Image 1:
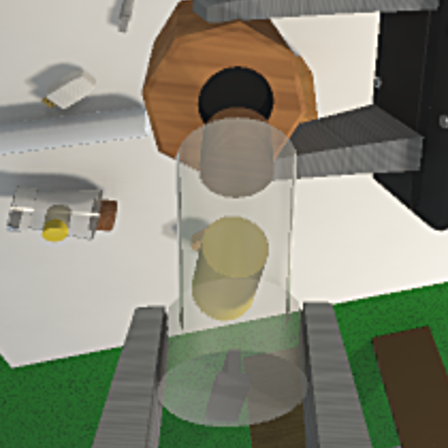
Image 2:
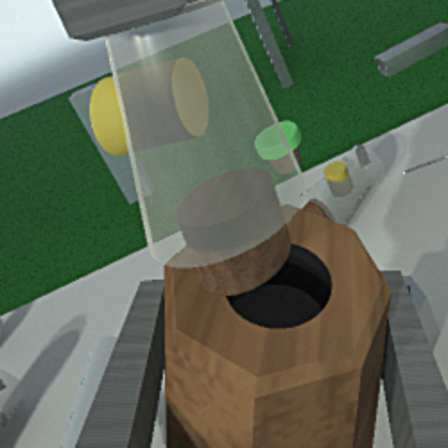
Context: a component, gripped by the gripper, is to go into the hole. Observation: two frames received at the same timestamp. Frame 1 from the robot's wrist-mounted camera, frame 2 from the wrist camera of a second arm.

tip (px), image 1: (237, 132)
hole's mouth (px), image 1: (236, 103)
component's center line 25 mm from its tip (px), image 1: (236, 204)
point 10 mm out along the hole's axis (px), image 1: (239, 116)
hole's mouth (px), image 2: (278, 280)
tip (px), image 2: (246, 258)
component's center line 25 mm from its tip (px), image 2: (209, 148)
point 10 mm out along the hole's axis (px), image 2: (280, 239)
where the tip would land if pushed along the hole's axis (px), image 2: (245, 280)
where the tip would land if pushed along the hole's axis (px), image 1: (235, 124)

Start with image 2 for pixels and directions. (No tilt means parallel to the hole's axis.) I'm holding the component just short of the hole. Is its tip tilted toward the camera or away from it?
Toward the camera.

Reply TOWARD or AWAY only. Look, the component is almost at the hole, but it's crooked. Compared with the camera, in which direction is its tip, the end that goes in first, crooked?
TOWARD

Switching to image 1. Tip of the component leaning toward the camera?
Yes

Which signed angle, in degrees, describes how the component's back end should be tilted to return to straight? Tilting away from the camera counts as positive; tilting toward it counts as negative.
-17°

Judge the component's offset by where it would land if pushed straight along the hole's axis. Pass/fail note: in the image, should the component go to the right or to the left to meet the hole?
To the right

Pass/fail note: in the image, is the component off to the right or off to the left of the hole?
Off to the left
